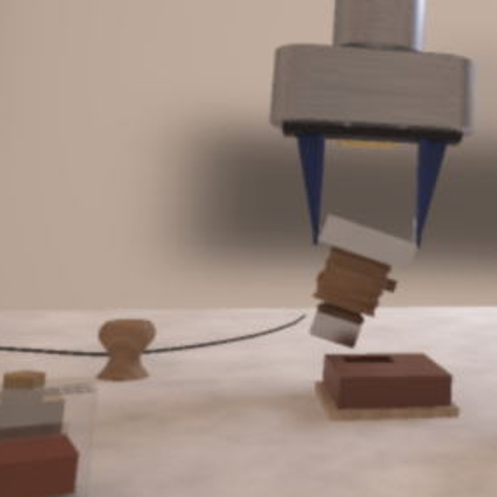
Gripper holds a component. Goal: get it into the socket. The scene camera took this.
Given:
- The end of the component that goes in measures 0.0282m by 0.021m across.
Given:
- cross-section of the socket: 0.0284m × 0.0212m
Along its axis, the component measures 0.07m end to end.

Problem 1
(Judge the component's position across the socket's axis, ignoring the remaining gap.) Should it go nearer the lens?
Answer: Yes
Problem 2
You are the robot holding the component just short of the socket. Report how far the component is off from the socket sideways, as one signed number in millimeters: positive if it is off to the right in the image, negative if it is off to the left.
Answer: -22.6 mm
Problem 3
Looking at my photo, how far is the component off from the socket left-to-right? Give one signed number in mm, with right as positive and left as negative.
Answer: -22.6 mm
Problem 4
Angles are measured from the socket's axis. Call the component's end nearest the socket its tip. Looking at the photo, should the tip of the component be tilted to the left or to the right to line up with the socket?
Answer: To the right.
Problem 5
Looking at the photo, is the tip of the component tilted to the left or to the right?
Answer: To the left.
